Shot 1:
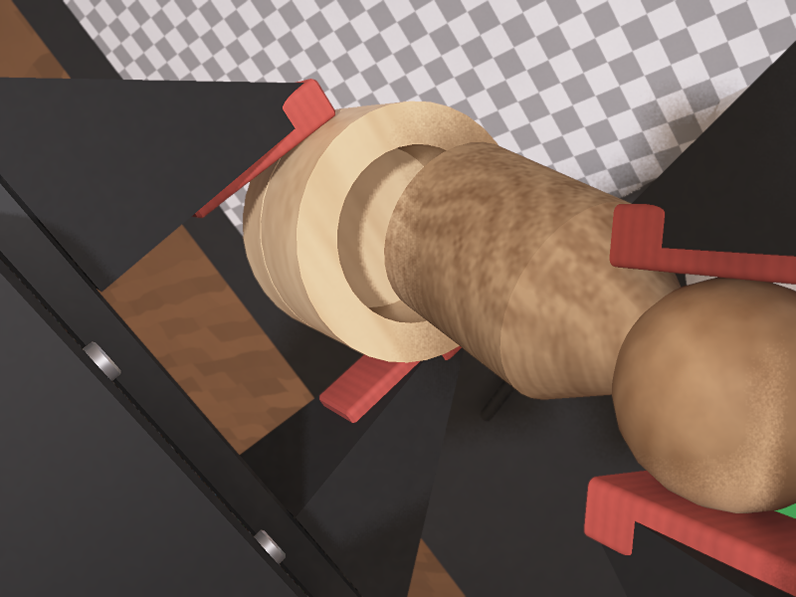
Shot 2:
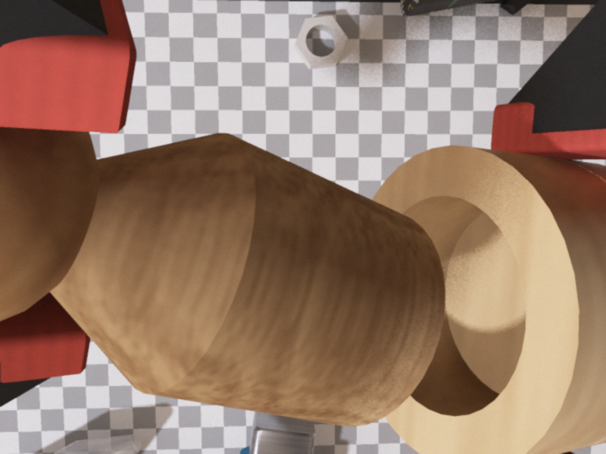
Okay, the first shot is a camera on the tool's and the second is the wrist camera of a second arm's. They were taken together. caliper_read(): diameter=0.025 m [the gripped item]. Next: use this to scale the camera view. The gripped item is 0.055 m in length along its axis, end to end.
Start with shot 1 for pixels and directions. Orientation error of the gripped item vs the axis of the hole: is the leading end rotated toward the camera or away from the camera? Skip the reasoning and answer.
toward
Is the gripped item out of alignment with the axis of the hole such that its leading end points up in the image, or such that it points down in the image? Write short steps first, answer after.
Leading end at (459, 230)
50 mm back along its center line: (792, 428)
If it were straight, that would be at (795, 284)
The difference has a component of 147.0 px down in the image
At about 11.57 px/mm, that's 147.0 / 11.57 = 12.7 mm
Its tail end leans asin(12.7 / 50) = 15° that way, so its leading end points up in the image
So: up
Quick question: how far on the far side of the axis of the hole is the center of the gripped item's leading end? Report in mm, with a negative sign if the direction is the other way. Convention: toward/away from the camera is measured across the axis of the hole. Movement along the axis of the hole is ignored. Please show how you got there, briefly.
Shot 1: leading end at (459, 230), hole at (418, 235)
Shot 2: leading end at (361, 314), hole at (437, 303)
Let g be the gap along the axis, d the offset away from shot 1's camera, and s the offset downward in shot 1
s ≈ -1.7 mm
In shot 1 it looks 5.4 mm out along the axis: 0.51 g + 0.86 d + 0.01 s = 5.4
In shot 2 it looks 8.7 mm out along the axis: 0.74 g + 0.35 d - 0.58 s = 8.7
Solving: g = 10.3 mm, d = 0.2 mm
So: +0.2
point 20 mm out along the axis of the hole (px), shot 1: (498, 250)
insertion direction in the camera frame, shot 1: [-0.48, -0.16, 0.86]
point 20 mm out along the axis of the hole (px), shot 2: (294, 310)
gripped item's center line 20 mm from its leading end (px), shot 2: (213, 268)
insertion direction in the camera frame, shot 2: [0.87, 0.03, 0.49]
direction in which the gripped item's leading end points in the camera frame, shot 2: [0.77, 0.31, 0.56]
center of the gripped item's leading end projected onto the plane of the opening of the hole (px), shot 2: (429, 310)
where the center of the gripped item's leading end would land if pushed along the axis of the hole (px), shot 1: (420, 224)
